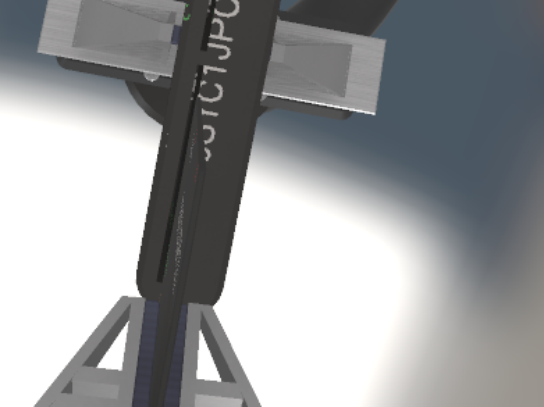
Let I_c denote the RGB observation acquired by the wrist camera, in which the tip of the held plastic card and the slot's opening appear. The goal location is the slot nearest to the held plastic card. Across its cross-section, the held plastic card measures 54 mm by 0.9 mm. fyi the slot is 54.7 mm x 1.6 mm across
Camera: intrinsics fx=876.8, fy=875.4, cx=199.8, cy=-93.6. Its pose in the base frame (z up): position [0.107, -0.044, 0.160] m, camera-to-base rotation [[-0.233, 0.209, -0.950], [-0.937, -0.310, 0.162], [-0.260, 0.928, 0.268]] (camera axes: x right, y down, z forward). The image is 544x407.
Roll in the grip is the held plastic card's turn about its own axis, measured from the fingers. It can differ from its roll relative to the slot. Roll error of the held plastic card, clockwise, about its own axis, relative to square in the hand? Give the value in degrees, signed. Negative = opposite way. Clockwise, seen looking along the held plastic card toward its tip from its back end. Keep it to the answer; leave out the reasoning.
4.4
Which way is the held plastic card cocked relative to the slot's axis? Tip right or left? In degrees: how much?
Left, 0.2 degrees
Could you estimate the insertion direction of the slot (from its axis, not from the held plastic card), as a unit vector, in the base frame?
[-0.97, 0.18, 0.16]
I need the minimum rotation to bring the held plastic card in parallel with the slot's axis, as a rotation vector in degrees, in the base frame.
[-3, -13, -2]
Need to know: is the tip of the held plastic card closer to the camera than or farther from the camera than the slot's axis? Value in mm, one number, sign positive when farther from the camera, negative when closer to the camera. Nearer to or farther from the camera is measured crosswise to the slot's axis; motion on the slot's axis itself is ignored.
0.1
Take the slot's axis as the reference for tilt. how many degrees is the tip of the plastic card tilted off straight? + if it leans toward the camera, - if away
-13.1°
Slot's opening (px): (179, 175)
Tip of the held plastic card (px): (174, 226)
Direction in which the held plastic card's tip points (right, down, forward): [-0.01, 0.12, 0.99]
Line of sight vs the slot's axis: 23.4 degrees
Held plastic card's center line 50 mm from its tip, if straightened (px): (158, 382)
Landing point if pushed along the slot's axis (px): (180, 175)
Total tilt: 13.1 degrees
